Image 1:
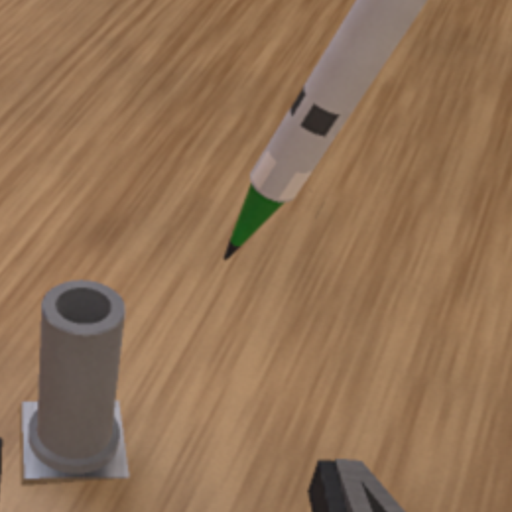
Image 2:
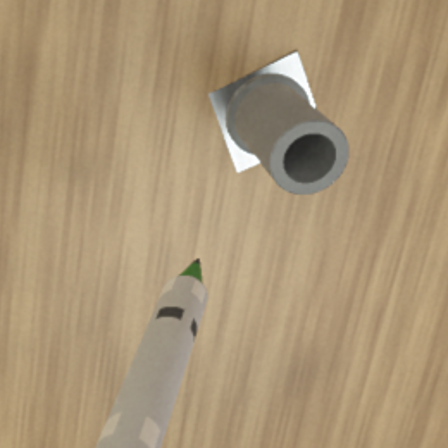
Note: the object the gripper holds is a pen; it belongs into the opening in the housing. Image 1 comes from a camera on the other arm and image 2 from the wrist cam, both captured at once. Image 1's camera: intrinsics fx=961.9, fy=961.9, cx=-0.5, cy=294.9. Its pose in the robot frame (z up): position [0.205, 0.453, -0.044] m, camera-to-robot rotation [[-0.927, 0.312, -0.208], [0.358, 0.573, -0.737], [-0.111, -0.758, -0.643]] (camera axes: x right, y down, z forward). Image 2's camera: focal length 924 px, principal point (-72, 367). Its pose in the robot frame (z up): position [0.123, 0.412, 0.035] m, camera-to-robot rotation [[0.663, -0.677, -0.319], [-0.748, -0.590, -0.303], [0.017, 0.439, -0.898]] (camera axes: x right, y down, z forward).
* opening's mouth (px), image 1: (83, 305)
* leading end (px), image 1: (225, 258)
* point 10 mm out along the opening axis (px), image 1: (86, 269)
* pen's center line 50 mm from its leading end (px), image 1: (342, 76)
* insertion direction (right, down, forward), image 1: [0.00, 0.76, 0.65]
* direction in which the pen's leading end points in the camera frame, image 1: [-0.26, 0.65, 0.72]
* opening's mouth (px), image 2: (309, 158)
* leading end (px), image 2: (197, 260)
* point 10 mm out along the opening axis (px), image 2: (321, 171)
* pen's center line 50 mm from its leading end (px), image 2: (164, 349)
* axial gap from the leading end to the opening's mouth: 3.7 mm
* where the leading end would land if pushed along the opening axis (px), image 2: (195, 254)
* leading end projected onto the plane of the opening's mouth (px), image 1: (222, 271)

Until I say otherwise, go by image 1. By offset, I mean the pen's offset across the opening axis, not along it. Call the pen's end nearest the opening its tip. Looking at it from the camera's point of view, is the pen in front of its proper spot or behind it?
behind

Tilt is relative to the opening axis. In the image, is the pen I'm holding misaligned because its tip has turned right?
No

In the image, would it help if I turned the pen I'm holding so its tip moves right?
Yes

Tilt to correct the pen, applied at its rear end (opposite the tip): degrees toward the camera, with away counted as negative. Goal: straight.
-4.3°

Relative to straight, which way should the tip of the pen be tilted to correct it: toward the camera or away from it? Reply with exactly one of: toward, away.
toward
